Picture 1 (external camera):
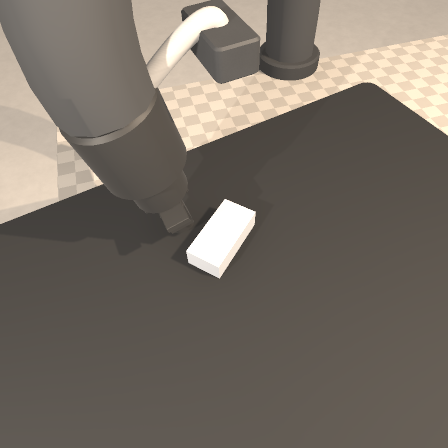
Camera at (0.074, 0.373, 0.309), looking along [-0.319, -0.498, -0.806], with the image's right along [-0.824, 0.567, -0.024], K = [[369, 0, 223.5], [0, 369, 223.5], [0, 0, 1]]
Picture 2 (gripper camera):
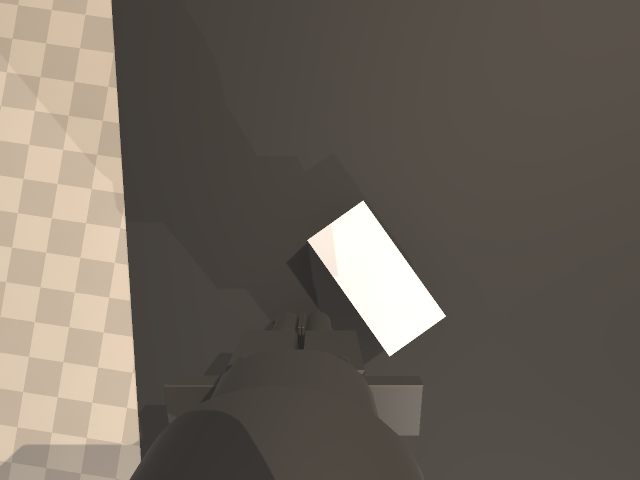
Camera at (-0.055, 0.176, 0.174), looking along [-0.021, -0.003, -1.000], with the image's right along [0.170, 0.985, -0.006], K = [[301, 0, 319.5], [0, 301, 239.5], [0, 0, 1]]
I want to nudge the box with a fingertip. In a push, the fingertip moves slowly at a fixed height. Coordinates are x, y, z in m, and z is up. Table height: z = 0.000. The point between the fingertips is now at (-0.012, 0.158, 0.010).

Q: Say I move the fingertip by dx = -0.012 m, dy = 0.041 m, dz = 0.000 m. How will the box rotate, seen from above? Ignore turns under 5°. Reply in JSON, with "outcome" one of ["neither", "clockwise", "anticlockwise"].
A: {"outcome": "anticlockwise"}

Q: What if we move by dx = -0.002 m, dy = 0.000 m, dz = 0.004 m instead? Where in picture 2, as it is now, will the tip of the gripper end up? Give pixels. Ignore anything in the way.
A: (302, 327)

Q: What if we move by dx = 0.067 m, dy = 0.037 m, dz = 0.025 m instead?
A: (406, 478)
